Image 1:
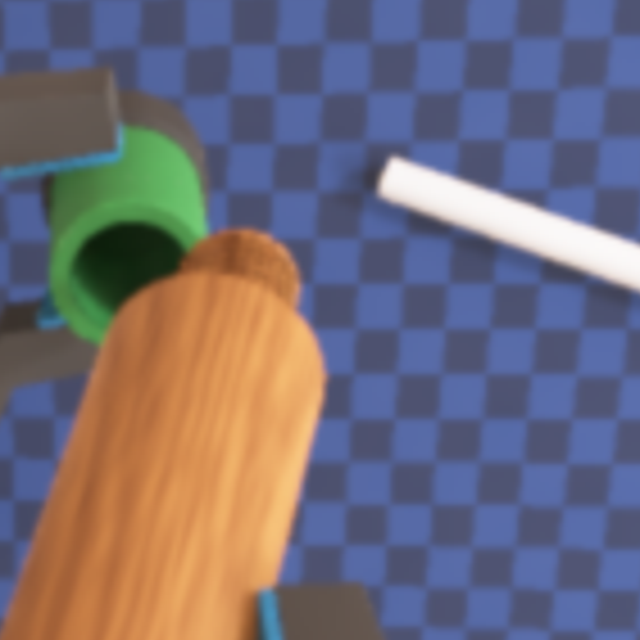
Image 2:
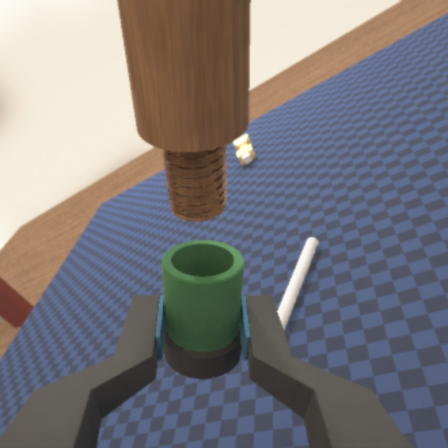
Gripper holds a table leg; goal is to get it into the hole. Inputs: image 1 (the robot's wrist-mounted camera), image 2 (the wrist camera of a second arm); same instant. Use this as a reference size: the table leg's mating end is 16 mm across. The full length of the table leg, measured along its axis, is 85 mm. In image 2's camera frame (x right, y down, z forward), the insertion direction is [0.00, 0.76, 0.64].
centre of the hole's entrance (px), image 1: (130, 279)
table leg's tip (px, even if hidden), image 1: (238, 285)
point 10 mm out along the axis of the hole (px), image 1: (133, 317)
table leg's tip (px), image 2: (198, 205)
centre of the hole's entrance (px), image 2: (202, 259)
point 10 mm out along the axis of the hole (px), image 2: (202, 223)
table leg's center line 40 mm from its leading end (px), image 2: (186, 28)
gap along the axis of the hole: 9 mm
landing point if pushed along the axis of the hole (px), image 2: (198, 234)
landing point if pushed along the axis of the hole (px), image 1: (231, 252)

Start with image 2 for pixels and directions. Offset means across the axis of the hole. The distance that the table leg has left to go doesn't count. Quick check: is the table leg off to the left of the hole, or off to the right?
It's off to the left.

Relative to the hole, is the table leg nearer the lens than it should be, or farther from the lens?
Farther

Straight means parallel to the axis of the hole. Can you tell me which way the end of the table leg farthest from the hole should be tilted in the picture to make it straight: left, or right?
Right

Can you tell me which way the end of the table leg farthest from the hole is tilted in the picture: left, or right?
Left

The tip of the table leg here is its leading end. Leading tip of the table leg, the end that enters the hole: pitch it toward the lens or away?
Toward the lens

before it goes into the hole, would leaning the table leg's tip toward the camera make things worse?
no

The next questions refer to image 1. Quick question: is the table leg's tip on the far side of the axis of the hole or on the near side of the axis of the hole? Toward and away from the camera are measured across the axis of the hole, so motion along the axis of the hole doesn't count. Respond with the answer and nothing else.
near side

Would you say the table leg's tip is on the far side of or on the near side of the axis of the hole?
near side
